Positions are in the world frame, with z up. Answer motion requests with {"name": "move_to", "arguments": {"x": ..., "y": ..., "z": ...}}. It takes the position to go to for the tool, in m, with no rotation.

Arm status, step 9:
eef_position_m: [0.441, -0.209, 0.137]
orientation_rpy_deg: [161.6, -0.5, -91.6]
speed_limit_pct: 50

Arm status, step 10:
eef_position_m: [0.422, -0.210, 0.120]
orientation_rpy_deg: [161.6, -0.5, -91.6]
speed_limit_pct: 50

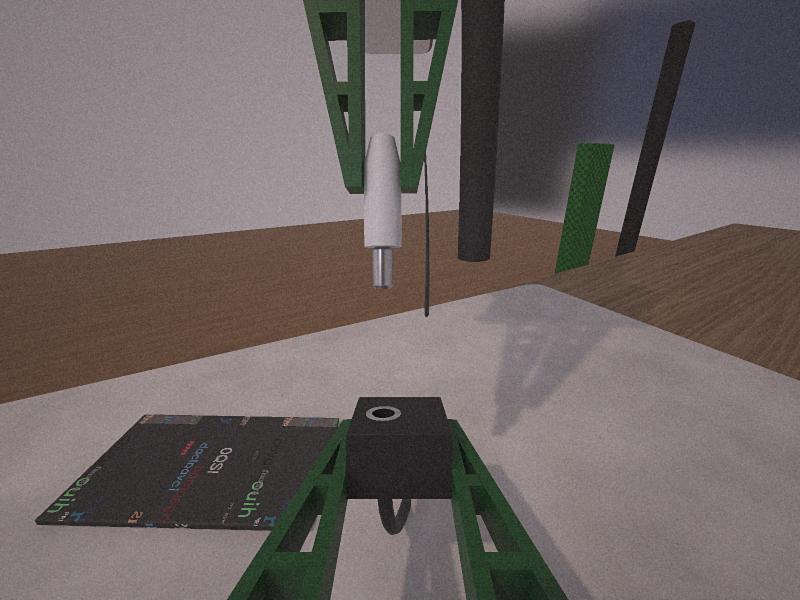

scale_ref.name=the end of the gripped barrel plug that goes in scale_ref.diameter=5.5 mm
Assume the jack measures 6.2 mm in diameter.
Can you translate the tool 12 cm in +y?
{"name": "move_to", "arguments": {"x": 0.422, "y": -0.090, "z": 0.120}}
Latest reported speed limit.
50%
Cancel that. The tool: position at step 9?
[0.441, -0.209, 0.137]
